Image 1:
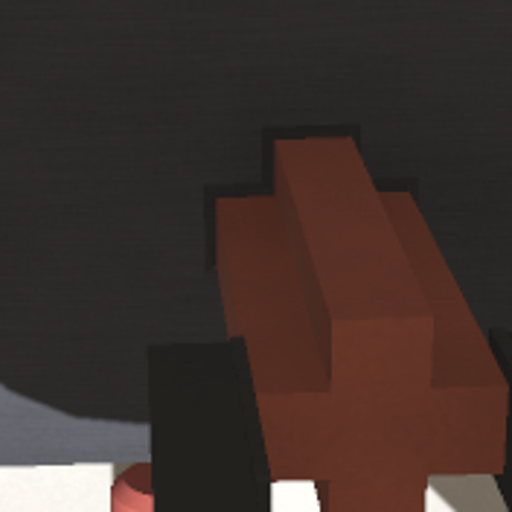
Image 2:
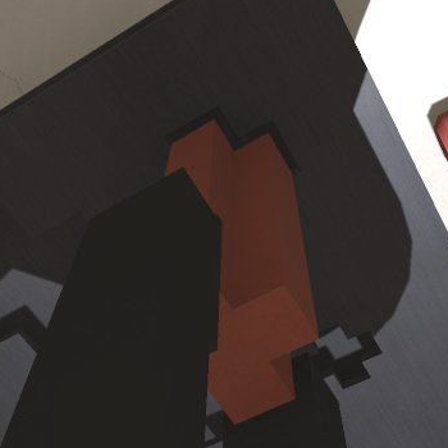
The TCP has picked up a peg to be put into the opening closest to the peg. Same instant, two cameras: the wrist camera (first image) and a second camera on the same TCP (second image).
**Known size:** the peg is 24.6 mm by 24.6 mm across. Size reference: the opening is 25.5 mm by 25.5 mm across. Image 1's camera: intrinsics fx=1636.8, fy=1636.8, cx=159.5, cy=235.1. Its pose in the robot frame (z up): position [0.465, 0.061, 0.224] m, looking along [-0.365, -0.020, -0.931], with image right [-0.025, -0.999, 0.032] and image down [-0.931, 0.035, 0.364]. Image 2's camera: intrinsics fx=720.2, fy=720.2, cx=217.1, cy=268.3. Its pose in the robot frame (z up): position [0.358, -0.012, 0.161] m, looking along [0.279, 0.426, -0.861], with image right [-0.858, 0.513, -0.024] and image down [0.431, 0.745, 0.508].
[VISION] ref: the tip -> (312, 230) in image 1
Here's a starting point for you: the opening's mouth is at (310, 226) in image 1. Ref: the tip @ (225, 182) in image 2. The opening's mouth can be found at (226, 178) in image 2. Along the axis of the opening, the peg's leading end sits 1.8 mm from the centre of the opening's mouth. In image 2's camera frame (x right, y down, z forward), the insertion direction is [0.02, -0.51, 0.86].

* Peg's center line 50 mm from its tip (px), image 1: (371, 410)
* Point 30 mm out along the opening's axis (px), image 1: (342, 322)
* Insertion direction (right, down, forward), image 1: [-0.03, -0.36, 0.93]
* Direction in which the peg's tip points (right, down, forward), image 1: [-0.03, -0.36, 0.93]
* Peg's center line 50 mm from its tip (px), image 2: (220, 329)
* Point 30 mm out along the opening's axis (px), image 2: (224, 251)
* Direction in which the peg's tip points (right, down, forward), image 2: [0.02, -0.51, 0.86]
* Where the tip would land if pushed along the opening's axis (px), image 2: (225, 179)
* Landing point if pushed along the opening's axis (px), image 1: (310, 225)
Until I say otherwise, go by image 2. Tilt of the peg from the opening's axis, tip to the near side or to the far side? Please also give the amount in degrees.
0°
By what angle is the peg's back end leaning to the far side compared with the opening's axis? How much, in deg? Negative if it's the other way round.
0
